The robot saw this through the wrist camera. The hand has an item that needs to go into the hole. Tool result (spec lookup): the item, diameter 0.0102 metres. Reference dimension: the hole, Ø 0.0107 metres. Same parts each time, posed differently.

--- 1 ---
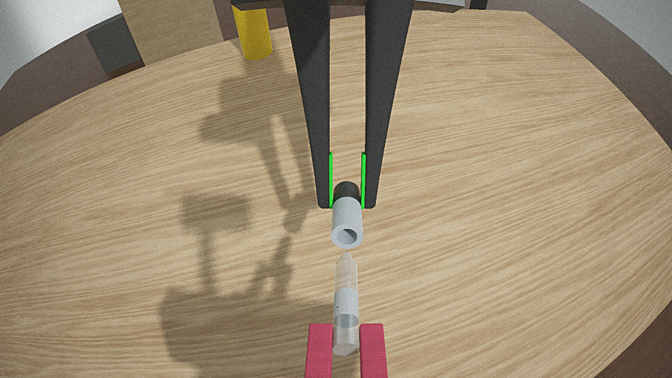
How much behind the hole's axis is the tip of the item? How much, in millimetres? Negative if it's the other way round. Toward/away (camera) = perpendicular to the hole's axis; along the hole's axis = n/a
1.6
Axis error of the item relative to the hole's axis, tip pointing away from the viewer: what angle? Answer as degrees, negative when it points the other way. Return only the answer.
0.0
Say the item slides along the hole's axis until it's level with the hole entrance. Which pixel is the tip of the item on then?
(345, 239)

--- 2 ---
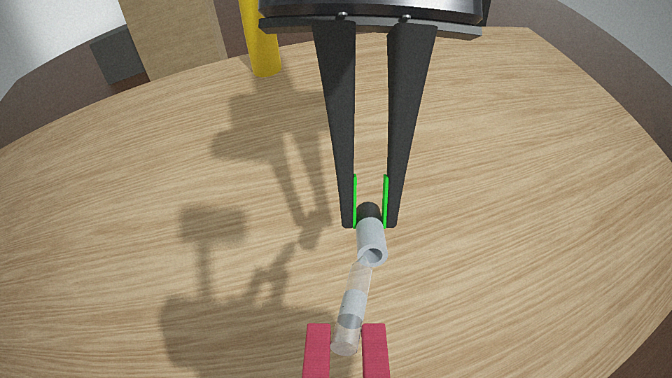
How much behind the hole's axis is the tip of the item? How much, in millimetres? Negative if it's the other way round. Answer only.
-9.3
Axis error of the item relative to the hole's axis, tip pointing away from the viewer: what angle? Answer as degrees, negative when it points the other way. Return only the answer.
1.6
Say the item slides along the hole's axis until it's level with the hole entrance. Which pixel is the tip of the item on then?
(362, 243)

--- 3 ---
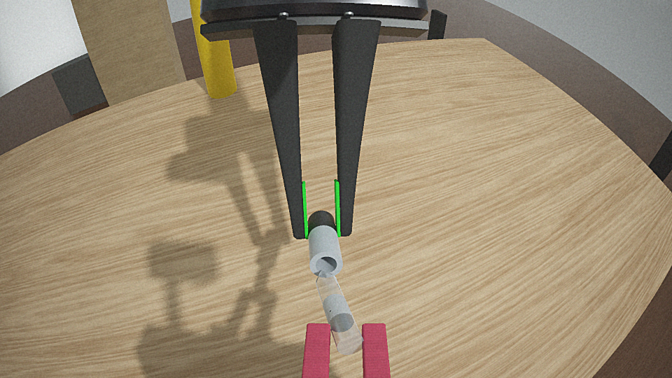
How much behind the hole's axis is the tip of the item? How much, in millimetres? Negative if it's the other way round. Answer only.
4.1
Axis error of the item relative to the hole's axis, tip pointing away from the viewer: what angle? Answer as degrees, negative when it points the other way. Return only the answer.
7.0
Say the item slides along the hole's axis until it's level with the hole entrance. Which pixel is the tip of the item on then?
(322, 271)

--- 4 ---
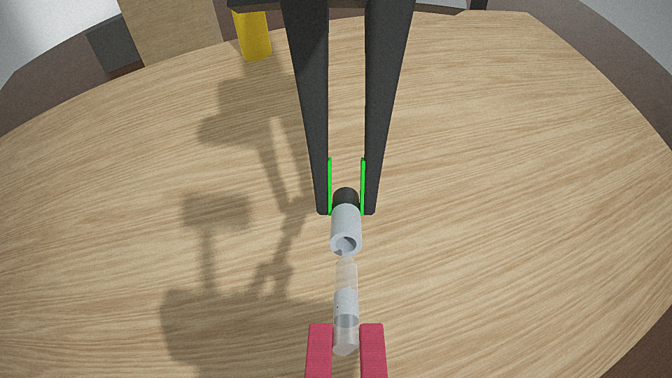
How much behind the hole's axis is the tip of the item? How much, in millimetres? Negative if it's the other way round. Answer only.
0.0
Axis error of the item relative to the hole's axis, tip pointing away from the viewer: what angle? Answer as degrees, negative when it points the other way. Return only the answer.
0.0
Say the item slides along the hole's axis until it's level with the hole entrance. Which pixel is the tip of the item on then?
(345, 244)

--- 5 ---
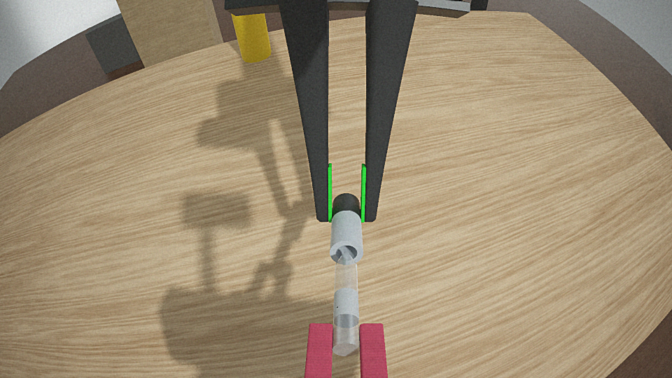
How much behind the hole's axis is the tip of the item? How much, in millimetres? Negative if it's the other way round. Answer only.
-1.5
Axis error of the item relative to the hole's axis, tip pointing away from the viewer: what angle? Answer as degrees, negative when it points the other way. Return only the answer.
0.0
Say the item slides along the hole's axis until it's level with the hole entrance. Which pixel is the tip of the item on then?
(346, 250)

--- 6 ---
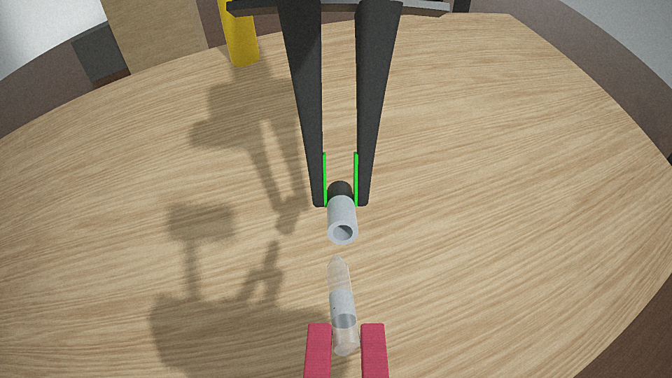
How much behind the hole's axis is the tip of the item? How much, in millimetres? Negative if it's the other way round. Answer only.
1.0
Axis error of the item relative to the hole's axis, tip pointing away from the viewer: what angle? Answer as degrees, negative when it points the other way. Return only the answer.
0.9
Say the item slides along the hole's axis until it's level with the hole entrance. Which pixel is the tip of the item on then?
(334, 234)

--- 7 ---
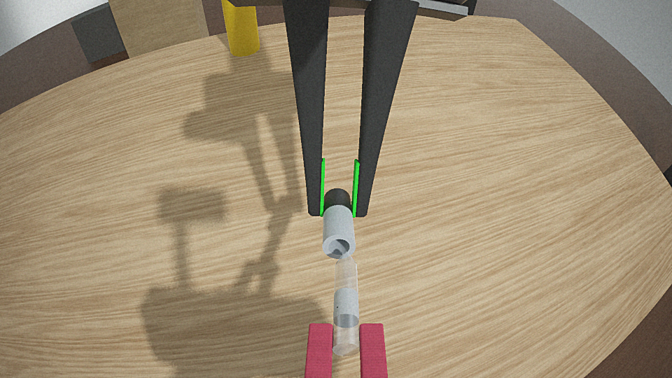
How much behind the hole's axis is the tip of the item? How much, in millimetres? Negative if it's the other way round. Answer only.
0.2
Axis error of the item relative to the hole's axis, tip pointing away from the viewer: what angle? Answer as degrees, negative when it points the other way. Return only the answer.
0.4
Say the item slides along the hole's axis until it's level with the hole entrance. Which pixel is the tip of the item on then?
(345, 247)

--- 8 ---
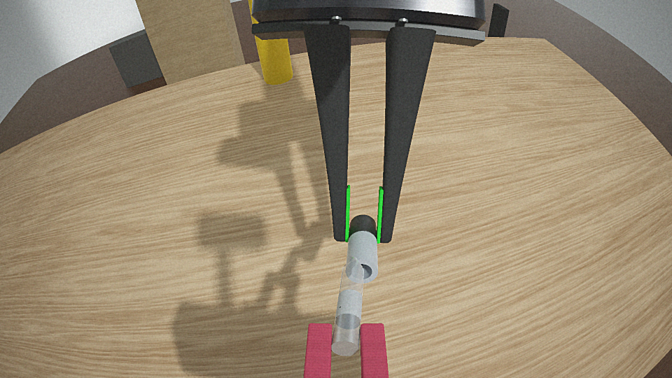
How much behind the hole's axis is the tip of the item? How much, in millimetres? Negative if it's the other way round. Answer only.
-8.7
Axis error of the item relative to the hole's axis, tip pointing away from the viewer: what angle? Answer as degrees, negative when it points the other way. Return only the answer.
0.1
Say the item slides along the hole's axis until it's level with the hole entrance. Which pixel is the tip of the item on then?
(354, 258)
